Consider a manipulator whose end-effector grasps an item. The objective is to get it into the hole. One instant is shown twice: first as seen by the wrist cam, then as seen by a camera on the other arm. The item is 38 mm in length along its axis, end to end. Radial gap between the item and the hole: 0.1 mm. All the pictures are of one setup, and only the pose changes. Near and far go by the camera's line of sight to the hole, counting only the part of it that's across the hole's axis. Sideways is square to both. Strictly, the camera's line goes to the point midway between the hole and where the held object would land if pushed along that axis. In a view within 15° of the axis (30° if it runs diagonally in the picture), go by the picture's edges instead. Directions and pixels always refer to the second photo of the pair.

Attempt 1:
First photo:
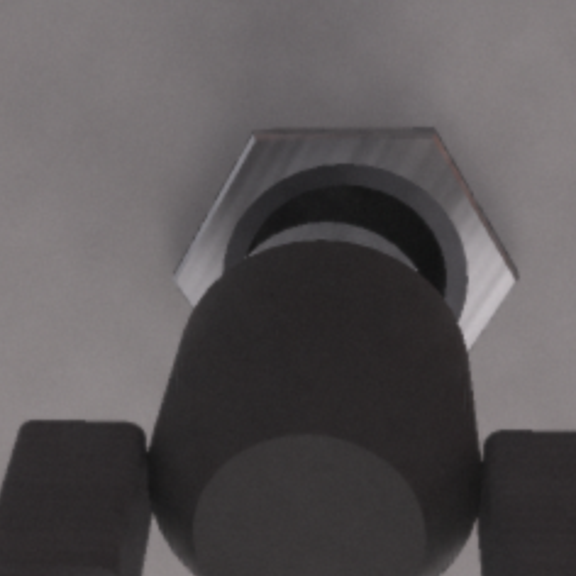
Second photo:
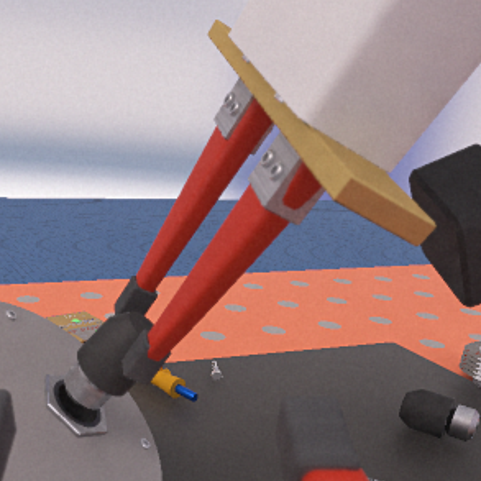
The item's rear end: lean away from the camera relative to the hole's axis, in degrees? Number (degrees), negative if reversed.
1
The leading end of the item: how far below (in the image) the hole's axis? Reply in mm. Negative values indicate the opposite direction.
-2
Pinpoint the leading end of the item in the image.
(79, 394)
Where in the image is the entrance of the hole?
(77, 403)
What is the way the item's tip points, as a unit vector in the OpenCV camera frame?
[-0.64, 0.64, 0.42]

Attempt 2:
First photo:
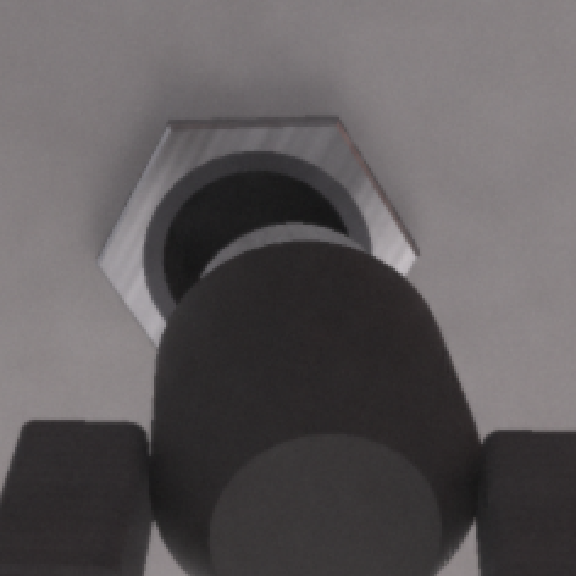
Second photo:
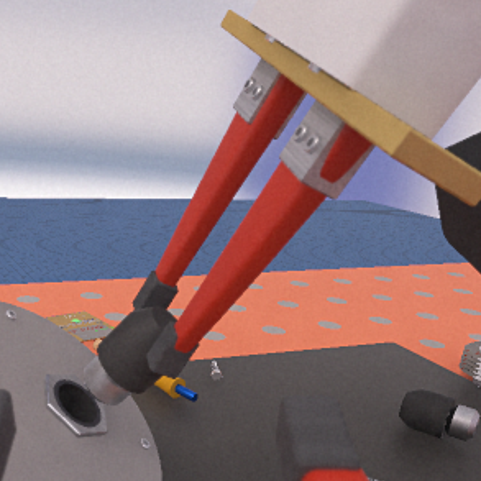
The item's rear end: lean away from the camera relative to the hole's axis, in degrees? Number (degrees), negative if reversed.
-2
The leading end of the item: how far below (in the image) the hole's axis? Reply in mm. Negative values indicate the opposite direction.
2
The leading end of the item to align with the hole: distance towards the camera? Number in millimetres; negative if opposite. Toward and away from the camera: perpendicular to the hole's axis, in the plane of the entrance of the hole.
-2
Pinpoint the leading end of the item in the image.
(98, 389)
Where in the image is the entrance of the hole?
(77, 403)
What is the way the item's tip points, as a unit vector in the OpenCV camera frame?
[-0.65, 0.60, 0.47]
